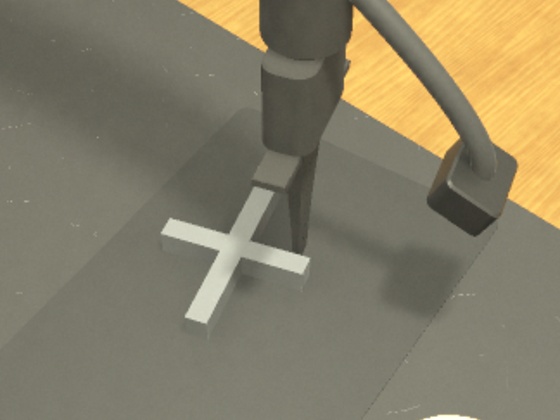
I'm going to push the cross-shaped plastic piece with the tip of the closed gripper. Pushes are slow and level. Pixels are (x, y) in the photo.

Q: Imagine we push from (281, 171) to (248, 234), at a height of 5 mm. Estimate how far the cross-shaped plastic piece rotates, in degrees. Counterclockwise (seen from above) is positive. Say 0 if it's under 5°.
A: 0
